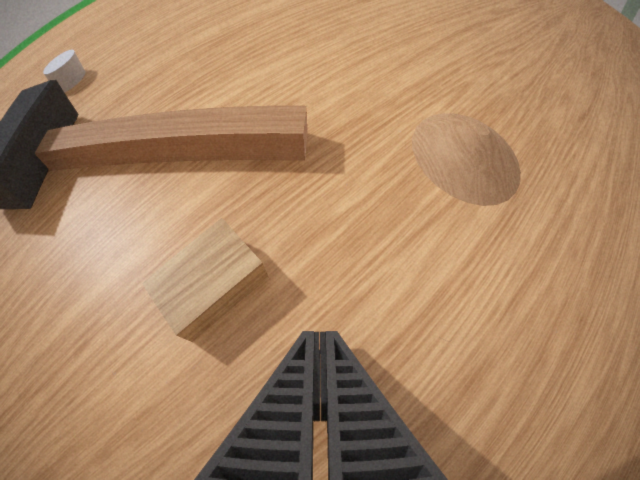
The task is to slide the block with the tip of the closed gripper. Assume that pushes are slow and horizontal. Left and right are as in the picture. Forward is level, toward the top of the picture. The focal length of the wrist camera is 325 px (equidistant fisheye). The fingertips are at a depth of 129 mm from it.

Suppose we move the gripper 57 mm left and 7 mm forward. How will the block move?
It slides, and turns clockwise by about 25° (seen from above).
